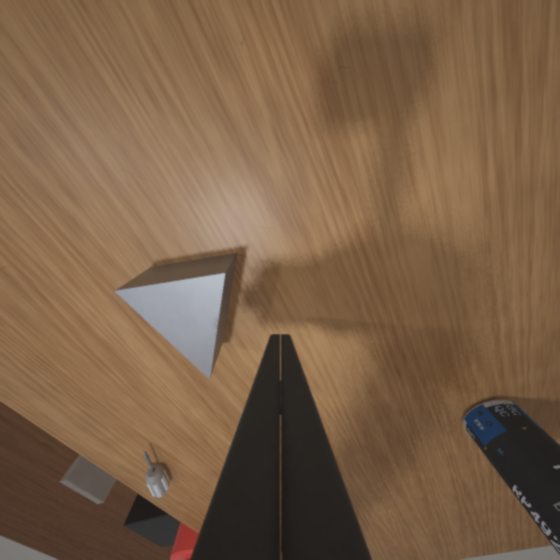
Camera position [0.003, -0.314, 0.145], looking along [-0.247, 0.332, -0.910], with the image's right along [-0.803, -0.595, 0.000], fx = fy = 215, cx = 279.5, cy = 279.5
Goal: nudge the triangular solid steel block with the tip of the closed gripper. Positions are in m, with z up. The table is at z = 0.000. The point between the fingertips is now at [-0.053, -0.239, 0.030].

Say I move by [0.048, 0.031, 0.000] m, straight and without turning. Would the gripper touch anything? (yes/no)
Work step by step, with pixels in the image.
Path of the gripper's tip: [280, 335] to [193, 331]
Height above the table: 0.030 m to 0.030 m
After 0.034 m, a finger hits the triangular solid steel block at [214, 338].
Answer: yes

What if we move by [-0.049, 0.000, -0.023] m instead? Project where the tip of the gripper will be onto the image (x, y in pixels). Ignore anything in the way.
[328, 345]

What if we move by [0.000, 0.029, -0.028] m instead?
[259, 336]
